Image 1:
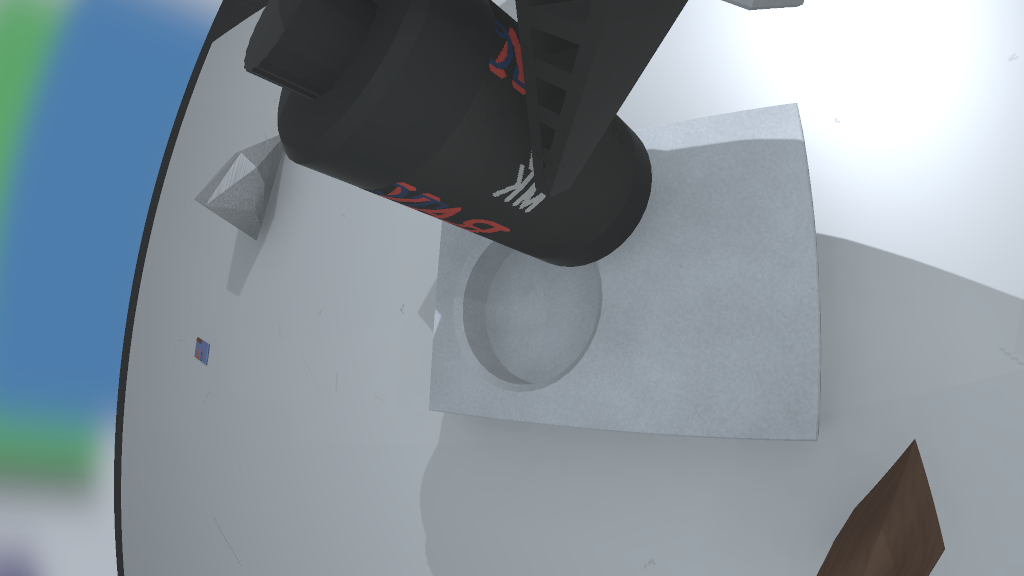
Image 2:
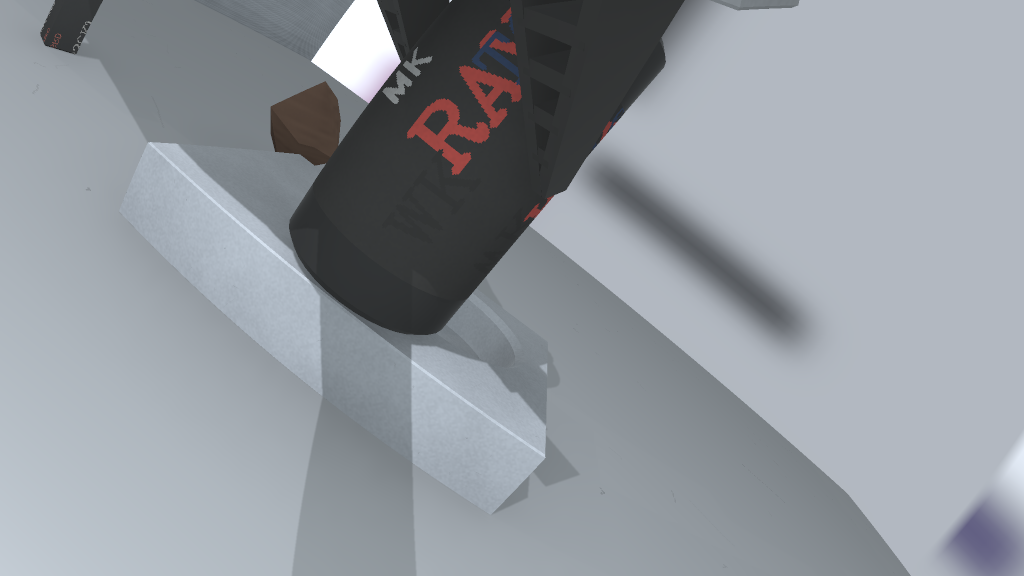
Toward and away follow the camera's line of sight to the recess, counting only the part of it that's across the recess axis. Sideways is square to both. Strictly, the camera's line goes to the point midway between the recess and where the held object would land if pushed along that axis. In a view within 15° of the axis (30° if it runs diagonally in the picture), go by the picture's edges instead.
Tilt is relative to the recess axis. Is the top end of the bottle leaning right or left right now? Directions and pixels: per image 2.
Right
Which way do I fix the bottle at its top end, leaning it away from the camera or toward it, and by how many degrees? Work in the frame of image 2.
Away from the camera, 2°
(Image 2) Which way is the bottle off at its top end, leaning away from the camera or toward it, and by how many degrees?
Toward the camera, 2°
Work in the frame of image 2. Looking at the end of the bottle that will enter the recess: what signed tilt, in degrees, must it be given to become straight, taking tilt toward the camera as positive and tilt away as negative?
2°
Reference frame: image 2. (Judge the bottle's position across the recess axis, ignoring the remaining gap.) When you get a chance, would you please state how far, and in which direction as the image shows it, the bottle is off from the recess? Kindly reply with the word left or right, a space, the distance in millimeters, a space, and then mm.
left 22.6 mm
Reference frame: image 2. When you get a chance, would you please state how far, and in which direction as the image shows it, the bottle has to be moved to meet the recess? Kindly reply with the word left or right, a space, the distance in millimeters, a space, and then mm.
right 22.6 mm
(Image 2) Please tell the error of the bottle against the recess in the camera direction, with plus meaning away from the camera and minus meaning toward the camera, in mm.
-26.7 mm
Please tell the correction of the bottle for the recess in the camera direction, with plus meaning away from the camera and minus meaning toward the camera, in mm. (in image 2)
+26.7 mm
